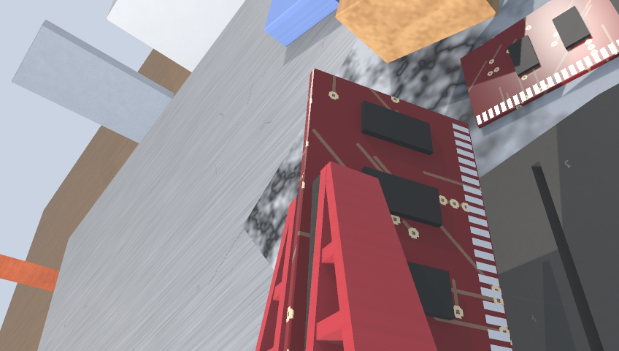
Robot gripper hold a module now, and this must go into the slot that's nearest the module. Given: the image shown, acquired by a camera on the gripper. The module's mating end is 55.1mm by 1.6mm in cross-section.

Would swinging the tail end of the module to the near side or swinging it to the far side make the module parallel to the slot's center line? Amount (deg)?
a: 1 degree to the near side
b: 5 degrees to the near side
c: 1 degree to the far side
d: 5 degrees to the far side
b
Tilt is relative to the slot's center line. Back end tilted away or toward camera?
away
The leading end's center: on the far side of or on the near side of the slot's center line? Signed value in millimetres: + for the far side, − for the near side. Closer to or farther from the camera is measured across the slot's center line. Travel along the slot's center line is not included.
1
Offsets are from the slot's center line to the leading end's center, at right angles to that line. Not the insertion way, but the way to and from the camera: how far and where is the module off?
1 mm too far from the camera
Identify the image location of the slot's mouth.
(578, 294)
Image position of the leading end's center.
(491, 257)
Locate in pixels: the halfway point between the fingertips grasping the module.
(331, 192)
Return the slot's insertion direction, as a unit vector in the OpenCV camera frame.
[0.89, 0.27, 0.36]
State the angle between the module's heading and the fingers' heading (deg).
91 degrees
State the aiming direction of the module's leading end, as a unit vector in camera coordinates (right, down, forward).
[0.92, 0.26, 0.28]
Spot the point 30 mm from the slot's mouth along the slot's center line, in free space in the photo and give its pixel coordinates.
(438, 257)
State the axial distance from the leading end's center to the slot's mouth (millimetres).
19 mm
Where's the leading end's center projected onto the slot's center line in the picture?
(492, 271)
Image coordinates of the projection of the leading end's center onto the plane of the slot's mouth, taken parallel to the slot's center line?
(576, 281)
